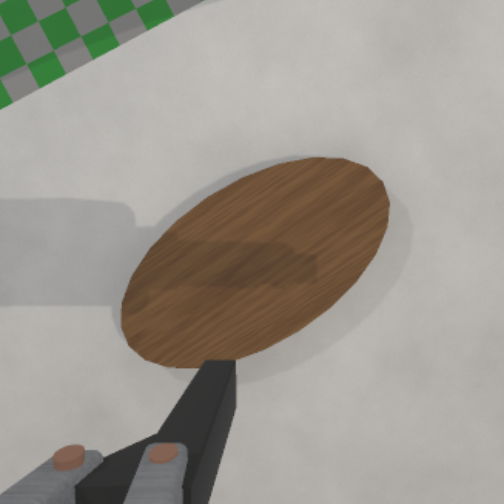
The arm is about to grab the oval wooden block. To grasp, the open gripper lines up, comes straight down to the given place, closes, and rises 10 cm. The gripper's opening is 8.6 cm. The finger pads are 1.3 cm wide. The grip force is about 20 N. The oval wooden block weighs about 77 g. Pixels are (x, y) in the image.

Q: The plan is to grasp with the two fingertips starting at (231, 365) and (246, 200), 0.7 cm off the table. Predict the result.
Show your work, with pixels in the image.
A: Way in: a finger hits the oval wooden block at (231, 199).
Answer: A finger hits the oval wooden block on the way in.
